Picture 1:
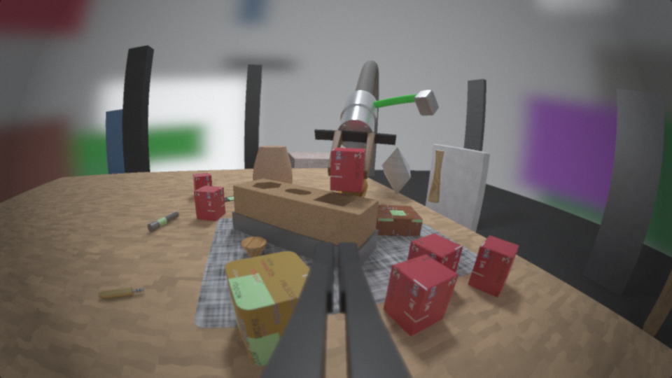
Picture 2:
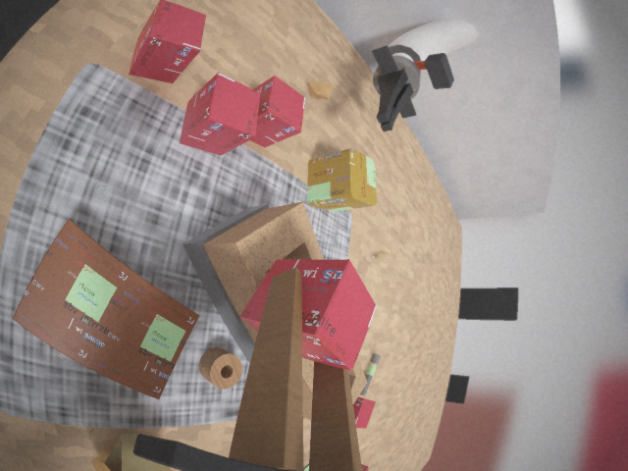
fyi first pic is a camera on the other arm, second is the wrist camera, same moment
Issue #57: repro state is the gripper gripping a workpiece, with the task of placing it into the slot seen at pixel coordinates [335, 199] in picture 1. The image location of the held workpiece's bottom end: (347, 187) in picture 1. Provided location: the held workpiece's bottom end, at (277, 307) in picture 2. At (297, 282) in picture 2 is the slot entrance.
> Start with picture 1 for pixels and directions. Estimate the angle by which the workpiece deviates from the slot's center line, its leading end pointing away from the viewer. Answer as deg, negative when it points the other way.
1
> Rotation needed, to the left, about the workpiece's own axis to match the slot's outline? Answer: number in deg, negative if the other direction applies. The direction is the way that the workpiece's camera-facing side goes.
19
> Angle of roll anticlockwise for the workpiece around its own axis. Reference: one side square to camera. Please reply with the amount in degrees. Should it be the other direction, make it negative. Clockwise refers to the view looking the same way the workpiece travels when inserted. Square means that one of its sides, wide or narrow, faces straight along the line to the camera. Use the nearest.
-6
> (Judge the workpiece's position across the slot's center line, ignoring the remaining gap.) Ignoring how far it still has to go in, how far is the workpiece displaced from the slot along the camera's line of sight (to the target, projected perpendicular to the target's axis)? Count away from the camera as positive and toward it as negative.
+26 mm
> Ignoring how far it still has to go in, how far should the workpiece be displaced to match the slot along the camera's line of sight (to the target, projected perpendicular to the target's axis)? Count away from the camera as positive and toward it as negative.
-26 mm
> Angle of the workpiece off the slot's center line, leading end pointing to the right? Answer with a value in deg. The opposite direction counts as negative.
1
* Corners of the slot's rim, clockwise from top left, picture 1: (312, 200), (329, 192), (357, 198), (343, 206)
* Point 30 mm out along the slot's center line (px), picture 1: (336, 175)
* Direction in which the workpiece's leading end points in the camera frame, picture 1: [-0.03, 0.97, 0.26]
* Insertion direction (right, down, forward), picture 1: [-0.05, 0.97, 0.24]
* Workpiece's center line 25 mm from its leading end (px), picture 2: (310, 312)
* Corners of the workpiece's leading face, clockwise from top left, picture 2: (275, 261), (306, 299), (280, 349), (240, 315)
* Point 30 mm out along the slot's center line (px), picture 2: (332, 284)
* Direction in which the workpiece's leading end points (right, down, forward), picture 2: [-0.79, 0.06, 0.62]
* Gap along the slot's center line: 9 mm
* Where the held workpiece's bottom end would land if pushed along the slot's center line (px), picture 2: (267, 305)
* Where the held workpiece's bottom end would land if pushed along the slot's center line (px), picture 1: (347, 194)
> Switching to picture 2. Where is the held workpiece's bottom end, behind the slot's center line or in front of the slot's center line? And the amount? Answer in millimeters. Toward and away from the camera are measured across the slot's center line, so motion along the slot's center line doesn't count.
24 mm in front
